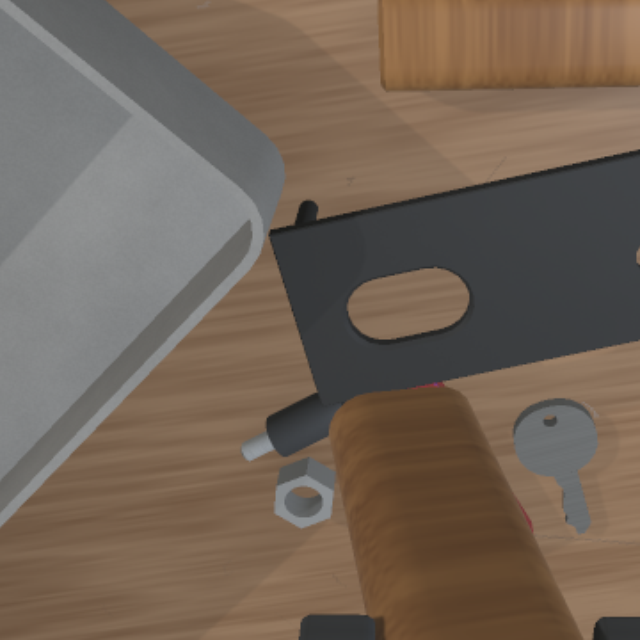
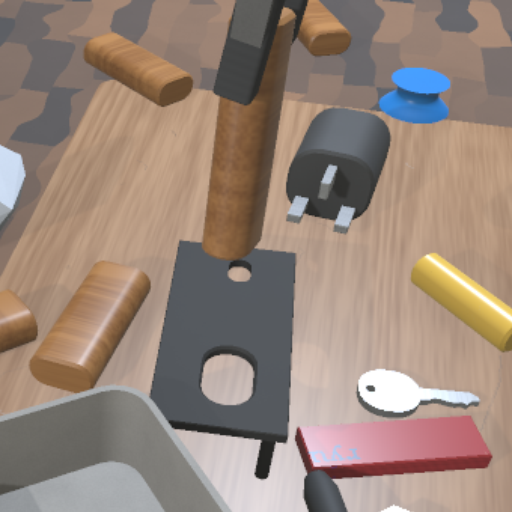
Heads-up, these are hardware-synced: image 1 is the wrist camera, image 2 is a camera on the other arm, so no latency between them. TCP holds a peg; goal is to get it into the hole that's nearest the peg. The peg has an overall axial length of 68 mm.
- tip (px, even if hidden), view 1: (401, 422)
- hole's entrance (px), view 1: (408, 308)
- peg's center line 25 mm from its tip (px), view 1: (429, 505)
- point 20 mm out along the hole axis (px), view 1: (407, 352)
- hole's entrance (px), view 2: (228, 374)
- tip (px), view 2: (231, 245)
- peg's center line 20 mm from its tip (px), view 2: (239, 183)
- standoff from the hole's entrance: 53.7 mm
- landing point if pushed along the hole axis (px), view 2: (213, 372)
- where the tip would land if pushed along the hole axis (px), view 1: (404, 289)
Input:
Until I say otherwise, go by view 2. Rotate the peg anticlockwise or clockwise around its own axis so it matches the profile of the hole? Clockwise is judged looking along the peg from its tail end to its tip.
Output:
anticlockwise
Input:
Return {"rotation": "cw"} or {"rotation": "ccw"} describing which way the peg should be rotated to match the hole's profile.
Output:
{"rotation": "ccw"}
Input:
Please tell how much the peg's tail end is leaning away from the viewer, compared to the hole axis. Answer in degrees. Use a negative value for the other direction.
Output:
12
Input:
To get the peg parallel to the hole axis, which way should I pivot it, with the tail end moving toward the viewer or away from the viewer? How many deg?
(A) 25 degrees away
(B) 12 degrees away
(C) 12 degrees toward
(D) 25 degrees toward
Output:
C
